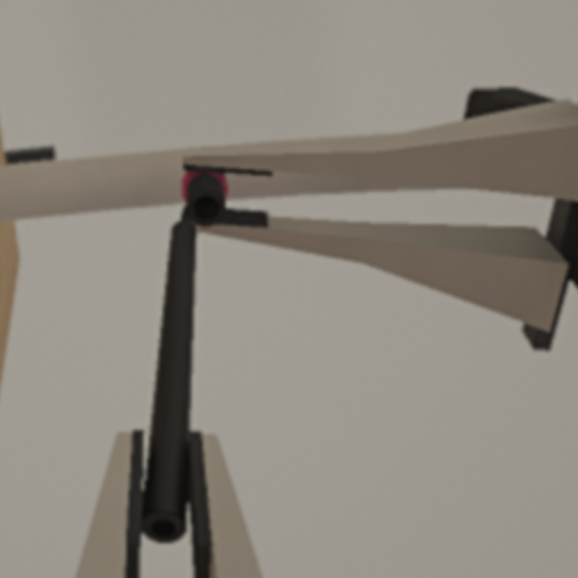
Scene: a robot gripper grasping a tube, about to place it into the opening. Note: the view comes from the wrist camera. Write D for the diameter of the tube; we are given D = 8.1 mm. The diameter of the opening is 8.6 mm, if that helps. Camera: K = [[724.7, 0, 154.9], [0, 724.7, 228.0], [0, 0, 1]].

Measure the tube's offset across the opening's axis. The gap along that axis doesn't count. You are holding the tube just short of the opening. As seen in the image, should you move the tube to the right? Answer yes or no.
Yes
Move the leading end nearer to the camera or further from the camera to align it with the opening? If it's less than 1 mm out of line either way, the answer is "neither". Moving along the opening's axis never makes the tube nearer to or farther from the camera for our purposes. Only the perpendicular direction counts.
nearer
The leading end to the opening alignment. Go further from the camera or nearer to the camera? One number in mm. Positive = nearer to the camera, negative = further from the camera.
+3.1
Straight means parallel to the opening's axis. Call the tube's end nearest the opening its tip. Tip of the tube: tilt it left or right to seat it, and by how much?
Left by 2°
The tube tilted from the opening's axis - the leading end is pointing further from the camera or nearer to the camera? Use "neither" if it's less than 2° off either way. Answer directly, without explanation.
nearer
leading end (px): [183, 231]
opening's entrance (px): [206, 208]
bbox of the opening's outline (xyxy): [192, 195, 219, 220]
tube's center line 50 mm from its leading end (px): [177, 327]
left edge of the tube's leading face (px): [170, 232]
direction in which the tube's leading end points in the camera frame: [0.07, -0.45, 0.89]
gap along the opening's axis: 10.9 mm
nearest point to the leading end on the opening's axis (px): [207, 221]
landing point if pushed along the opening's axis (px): [183, 218]
